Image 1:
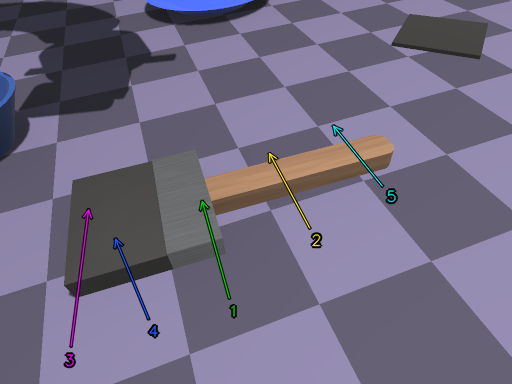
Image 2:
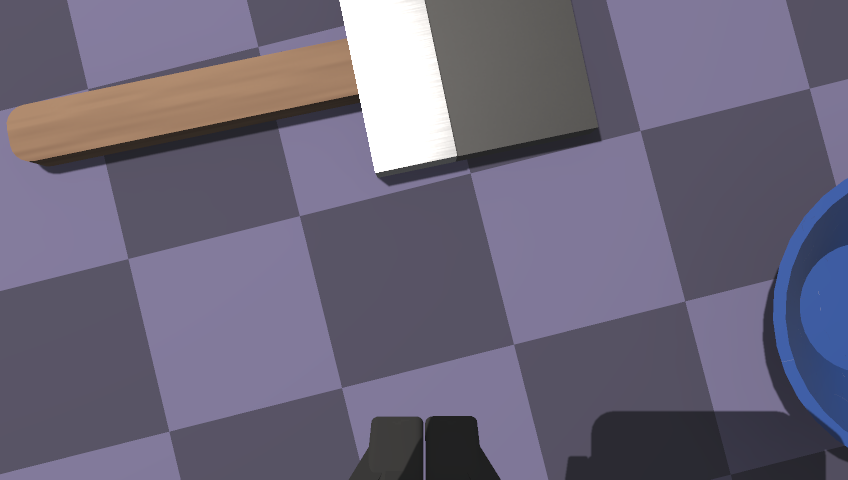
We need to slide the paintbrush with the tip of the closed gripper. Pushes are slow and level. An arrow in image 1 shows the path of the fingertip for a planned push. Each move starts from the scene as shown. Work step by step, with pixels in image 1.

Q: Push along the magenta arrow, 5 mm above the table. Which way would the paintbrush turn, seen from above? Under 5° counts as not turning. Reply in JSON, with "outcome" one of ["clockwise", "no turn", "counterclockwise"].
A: Center of mass: [199, 199]
Path: [71, 346] to [88, 209]
Looking along the push, its line passes 60 mm left of the center of mass.
Pushing on the left turns it clockwise.
Answer: {"outcome": "clockwise"}

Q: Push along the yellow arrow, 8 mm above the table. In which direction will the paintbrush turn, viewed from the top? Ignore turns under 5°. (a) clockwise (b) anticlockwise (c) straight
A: Center of mass: [199, 199]
Path: [309, 228] to [269, 153]
Looking along the push, its line passes 47 mm right of the center of mass.
Pushing on the right turns it counterclockwise.
Answer: b

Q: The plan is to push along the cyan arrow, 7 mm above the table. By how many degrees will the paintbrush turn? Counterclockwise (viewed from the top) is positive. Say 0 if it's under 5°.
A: Center of mass: [199, 199]
Path: [382, 186] to [333, 126]
Looking along the push, its line passes 95 mm right of the center of mass.
Pushing on the right turns it counterclockwise.
Answer: 24
